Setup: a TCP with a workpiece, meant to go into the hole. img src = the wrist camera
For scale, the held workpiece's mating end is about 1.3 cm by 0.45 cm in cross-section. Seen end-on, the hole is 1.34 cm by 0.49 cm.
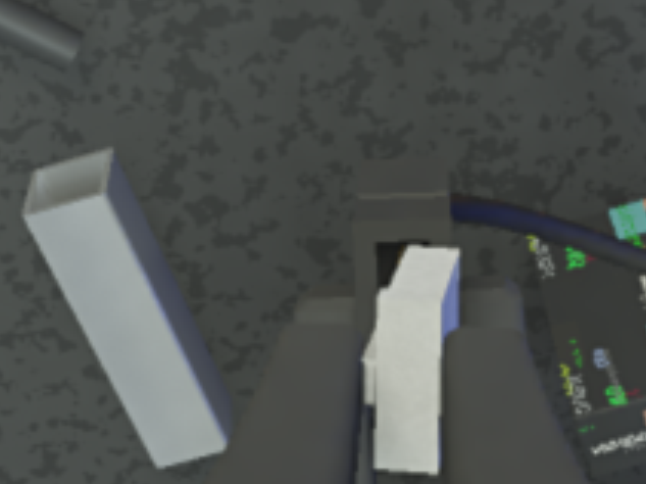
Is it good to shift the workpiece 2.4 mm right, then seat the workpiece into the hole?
No. That move goes the wrong way. Swing the workpiece's back end 8° right, pivoting on its leading end. Roll it 3° counterclockwise, as seen from its back end. Shift the workpiece 2.4 mm left. Then push it straight in.

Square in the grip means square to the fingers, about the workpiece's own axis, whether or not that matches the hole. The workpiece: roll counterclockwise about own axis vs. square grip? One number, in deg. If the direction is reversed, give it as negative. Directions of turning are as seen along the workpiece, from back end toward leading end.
1

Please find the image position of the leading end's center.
(432, 316)

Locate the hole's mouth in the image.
(405, 311)

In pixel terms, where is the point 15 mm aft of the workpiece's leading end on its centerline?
(408, 384)

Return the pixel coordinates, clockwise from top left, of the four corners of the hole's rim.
(375, 241), (429, 240), (434, 379), (381, 381)

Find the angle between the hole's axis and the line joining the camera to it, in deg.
20°

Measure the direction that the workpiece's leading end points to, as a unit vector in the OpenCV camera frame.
[0.11, -0.26, 0.96]

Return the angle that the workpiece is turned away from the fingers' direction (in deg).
8°

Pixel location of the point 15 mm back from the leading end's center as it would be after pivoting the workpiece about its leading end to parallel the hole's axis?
(433, 382)

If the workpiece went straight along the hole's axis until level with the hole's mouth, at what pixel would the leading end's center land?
(432, 308)
